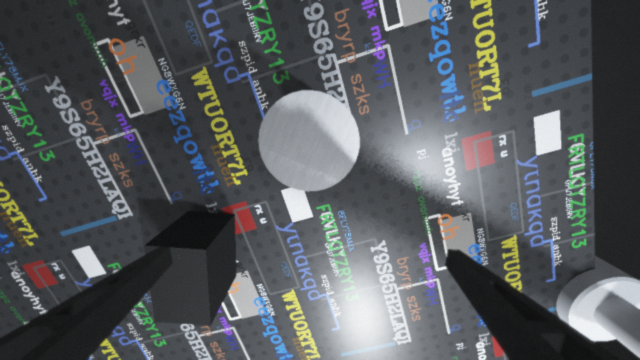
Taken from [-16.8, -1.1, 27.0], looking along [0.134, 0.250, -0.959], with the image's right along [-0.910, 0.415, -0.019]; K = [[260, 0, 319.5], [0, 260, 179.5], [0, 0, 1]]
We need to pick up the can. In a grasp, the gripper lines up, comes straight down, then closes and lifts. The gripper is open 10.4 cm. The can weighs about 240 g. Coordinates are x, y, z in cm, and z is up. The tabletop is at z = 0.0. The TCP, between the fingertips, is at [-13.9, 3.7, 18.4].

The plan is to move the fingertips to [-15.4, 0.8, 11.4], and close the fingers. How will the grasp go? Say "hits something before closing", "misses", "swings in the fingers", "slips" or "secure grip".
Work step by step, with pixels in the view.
Open fingertips: [232, 142] and [404, 142]
Their height above the table: 11.4 cm
Way in: clear.
The fingers overlap it by 2.0 cm from their tips.
Width at the pads: 5.2 cm
Once gripped, the pads press on it head-on.
Weight: about 240 g
Center of mass: [314, 130], 0.2 cm horizontally from the middle of where it's gripped
The pads can hold that.
Answer: secure grip

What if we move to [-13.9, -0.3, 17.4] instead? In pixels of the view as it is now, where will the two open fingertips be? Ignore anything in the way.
[127, 154] and [401, 154]

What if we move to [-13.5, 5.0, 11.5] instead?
[237, 213] and [398, 214]

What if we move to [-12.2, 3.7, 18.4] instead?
[134, 270] and [402, 273]

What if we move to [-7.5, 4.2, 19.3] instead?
[27, 337] and [296, 341]

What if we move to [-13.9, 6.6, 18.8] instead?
[206, 319] and [472, 322]

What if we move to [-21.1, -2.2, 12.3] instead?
[291, 46] and [496, 45]

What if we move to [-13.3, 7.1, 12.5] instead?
[246, 248] and [410, 249]

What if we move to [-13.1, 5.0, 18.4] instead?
[173, 287] and [436, 290]
